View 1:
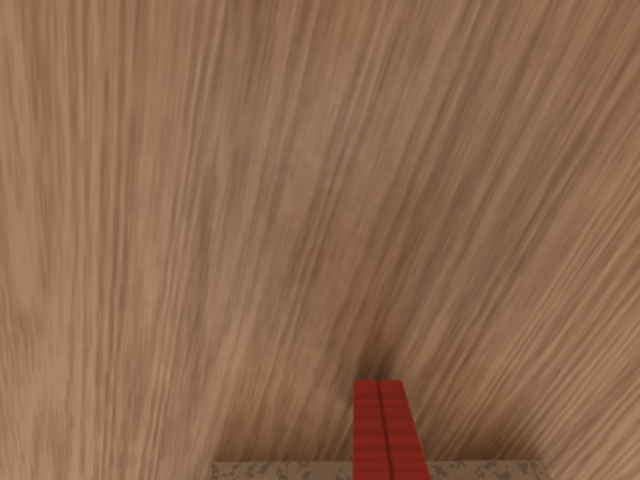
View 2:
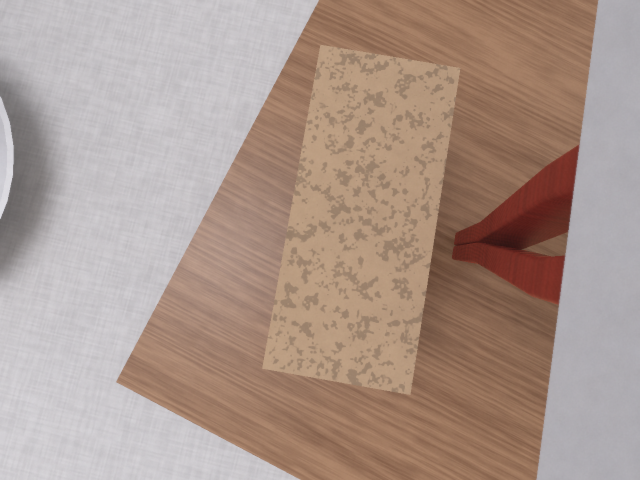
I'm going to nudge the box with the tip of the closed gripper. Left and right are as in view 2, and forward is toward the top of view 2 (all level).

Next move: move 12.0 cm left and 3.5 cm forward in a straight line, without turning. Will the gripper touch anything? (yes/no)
yes
